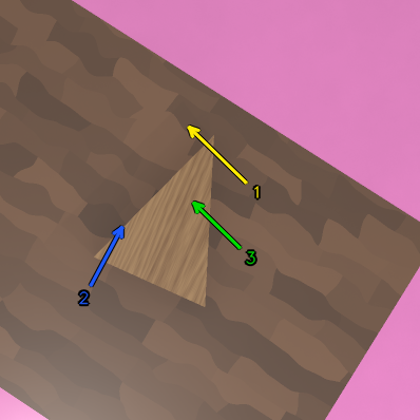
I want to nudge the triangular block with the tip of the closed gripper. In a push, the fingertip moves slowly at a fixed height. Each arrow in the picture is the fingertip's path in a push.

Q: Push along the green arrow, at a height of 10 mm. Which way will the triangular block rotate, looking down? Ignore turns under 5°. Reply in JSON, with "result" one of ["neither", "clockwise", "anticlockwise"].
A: {"result": "anticlockwise"}
